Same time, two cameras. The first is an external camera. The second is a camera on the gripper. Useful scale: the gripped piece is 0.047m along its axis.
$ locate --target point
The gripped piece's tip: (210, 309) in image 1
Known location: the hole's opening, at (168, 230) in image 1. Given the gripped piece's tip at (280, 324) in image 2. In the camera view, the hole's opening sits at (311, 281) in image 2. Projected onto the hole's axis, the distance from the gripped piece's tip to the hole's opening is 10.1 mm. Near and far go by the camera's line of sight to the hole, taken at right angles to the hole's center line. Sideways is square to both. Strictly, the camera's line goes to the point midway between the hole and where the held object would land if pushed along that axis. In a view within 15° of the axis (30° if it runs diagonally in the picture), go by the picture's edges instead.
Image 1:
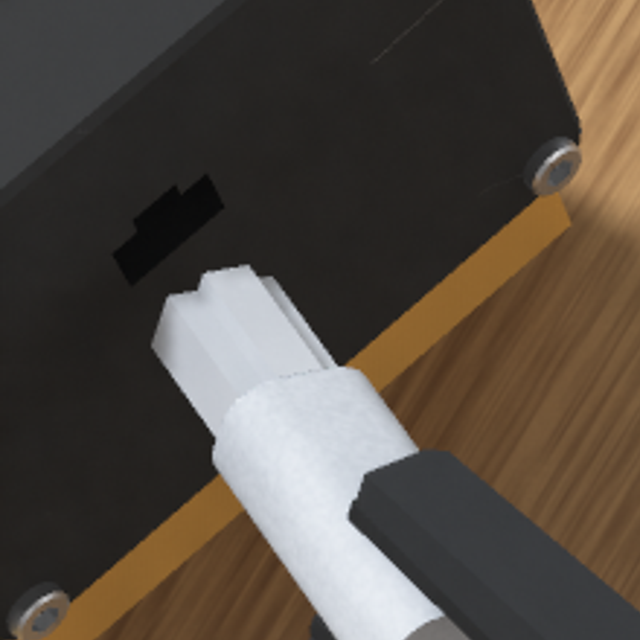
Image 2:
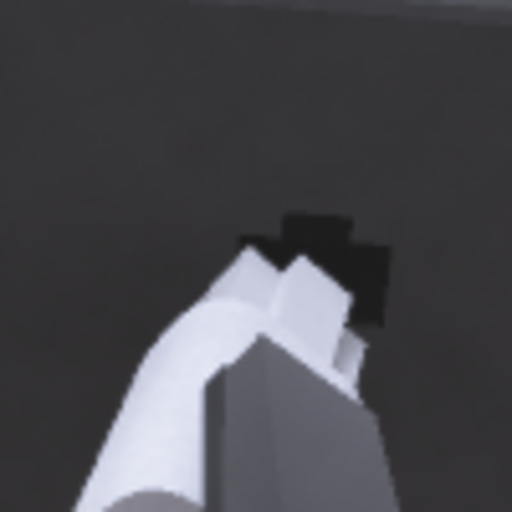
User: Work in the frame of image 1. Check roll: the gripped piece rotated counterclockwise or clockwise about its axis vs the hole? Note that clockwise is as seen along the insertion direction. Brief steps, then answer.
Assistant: Across its tip, its midline runs from (158, 319) to (262, 299)
Matched to the hole, that would run from (159, 342) to (261, 276)
So it's rolled about 35° clockwise
=> clockwise
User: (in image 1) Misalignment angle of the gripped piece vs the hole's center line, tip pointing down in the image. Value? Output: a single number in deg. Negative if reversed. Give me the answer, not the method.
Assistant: -8
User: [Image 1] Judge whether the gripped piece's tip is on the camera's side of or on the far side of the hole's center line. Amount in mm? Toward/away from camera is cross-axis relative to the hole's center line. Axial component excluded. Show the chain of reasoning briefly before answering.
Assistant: Image 1: tip at (210, 309), hole at (168, 230)
Image 2: tip at (280, 324), hole at (311, 281)
Let g be the gap along the axis, d the offset away from image 1's camera, and s the offset downward in image 1
s ≈ 2.6 mm
In image 1 it looks 8.0 mm out along the axis: 0.86 g + 0.51 d = 8.0
In image 2 it looks 3.1 mm out along the axis: 0.43 g + 0.9 d - 0.01 s = 3.1
Solving: g = 10.1 mm, d = -1.4 mm
=> 1.4 mm to the camera's side
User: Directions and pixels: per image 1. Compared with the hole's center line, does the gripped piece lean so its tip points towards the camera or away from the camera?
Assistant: away
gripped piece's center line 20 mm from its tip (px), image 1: (313, 452)
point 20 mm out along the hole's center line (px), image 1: (300, 357)
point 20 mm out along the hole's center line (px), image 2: (320, 398)
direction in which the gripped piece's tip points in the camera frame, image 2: [0.15, -0.38, 0.91]
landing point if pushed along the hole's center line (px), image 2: (276, 267)
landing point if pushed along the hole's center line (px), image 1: (144, 244)
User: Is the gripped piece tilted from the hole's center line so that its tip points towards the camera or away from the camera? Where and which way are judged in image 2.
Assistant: away
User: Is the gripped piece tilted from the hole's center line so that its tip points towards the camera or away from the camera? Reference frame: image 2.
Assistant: away
